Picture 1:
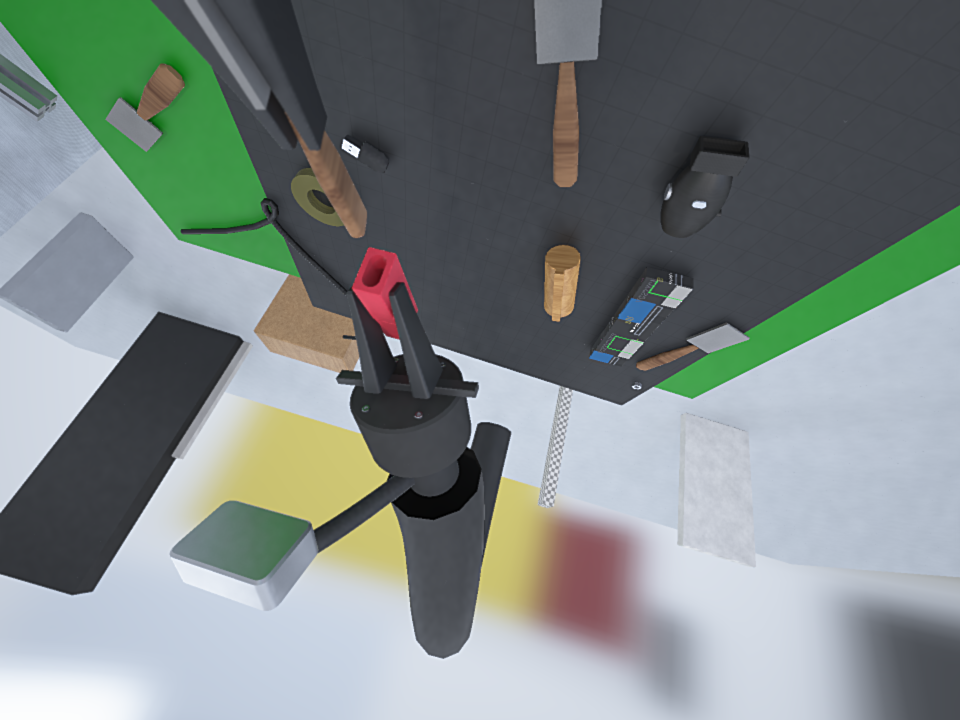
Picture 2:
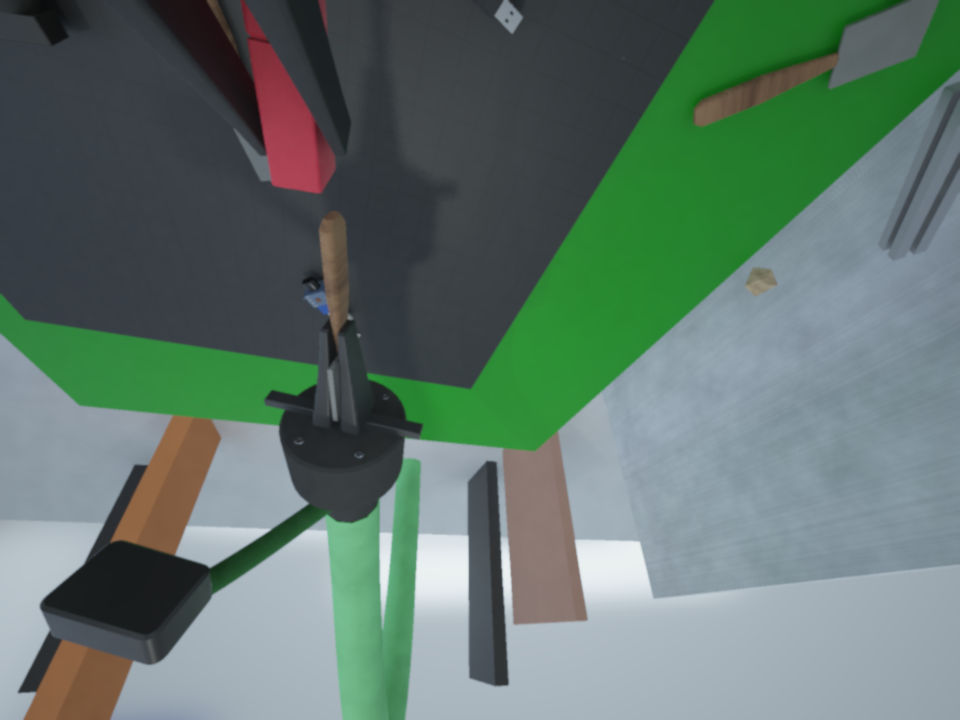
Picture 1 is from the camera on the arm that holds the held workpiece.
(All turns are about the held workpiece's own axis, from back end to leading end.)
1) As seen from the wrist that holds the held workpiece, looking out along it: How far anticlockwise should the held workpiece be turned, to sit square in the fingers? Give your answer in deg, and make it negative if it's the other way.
0

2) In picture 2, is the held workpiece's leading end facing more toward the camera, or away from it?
Toward

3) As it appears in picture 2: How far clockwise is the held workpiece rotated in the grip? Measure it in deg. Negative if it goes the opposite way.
0
